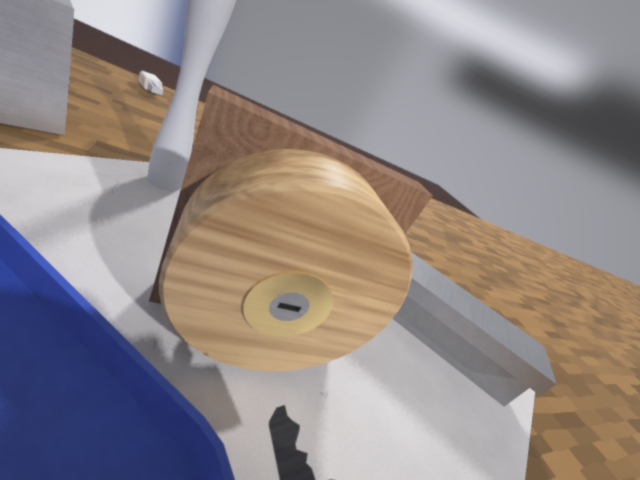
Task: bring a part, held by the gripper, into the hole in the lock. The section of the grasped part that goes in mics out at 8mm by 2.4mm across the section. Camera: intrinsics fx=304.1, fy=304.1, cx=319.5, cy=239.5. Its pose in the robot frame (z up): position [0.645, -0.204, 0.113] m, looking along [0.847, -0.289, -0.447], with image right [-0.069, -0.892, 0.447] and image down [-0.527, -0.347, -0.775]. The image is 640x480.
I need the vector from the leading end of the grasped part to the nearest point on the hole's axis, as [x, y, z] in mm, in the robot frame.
[0.2, -2.0, 8.2]

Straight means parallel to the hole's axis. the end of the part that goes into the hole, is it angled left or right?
left

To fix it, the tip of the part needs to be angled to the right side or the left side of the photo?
It needs to be angled to the right side.

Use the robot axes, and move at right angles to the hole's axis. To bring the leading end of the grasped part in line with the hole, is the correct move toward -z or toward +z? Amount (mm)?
+z, 8.2 mm

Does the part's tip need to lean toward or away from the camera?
It needs to lean away from the camera.

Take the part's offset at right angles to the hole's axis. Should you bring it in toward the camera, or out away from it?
In toward the camera

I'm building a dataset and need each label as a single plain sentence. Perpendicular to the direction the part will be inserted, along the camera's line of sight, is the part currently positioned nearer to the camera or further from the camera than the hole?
It is positioned further from the camera.

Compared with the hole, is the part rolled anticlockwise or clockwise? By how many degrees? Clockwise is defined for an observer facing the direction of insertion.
anticlockwise, 25 degrees

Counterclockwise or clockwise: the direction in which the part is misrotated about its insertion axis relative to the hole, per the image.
counterclockwise
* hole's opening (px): (289, 307)
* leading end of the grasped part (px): (280, 408)
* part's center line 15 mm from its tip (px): (295, 470)
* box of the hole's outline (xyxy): [276, 302, 302, 312]
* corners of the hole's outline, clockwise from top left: (279, 302), (302, 307), (298, 312), (276, 307)
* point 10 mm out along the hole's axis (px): (292, 330)
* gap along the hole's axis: 30.4 mm
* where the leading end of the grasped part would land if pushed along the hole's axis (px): (274, 321)
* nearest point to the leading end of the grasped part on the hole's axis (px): (299, 392)
